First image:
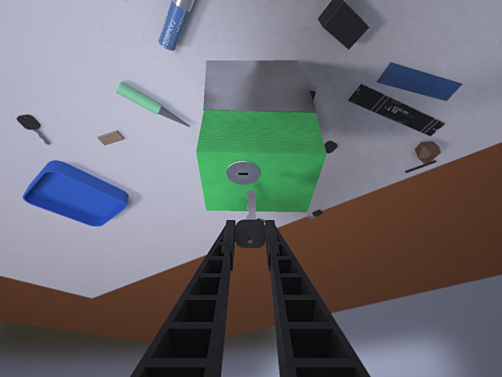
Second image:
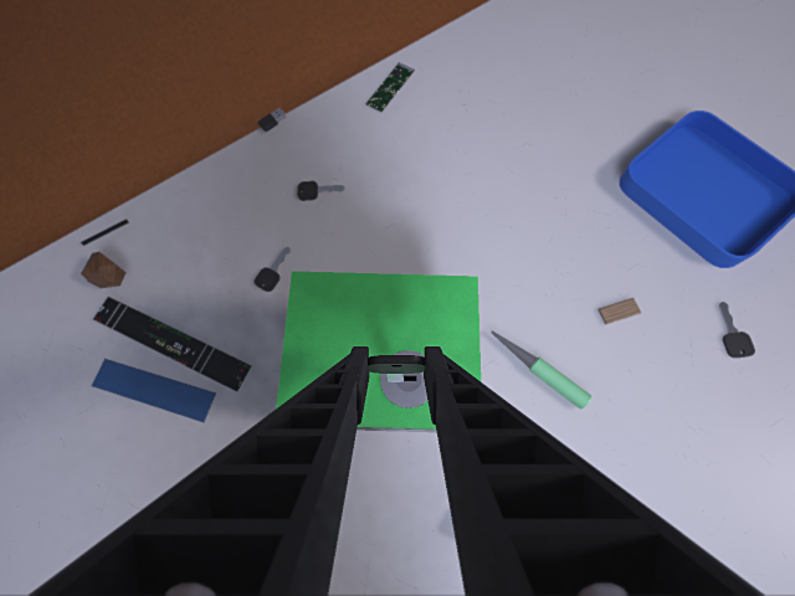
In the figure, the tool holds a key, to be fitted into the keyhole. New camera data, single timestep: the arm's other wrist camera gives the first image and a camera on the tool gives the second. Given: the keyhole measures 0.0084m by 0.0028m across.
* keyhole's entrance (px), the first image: [243, 173]
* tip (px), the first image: [250, 190]
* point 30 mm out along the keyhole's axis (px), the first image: [242, 201]
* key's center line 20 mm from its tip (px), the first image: [250, 211]
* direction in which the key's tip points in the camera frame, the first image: [0.01, -0.79, 0.62]
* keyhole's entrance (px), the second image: [408, 378]
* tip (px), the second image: [395, 380]
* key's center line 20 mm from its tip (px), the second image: [396, 373]
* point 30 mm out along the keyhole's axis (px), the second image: [410, 369]
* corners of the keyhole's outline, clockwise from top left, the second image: [400, 375], [416, 375], [416, 381], [400, 380]
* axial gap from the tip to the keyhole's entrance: 22 mm
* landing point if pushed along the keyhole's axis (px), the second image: [395, 385]
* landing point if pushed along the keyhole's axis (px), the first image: [250, 170]
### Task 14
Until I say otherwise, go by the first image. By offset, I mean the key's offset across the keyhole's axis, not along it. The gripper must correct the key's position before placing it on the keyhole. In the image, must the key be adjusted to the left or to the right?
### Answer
To the left
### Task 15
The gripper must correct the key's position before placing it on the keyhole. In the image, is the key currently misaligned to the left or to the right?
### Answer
To the right
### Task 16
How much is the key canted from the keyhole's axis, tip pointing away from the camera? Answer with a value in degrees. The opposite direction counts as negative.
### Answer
-1
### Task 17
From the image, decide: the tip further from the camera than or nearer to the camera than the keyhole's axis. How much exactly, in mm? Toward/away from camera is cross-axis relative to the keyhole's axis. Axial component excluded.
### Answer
4 mm nearer
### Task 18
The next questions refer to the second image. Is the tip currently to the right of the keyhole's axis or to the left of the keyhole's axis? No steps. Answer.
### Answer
left
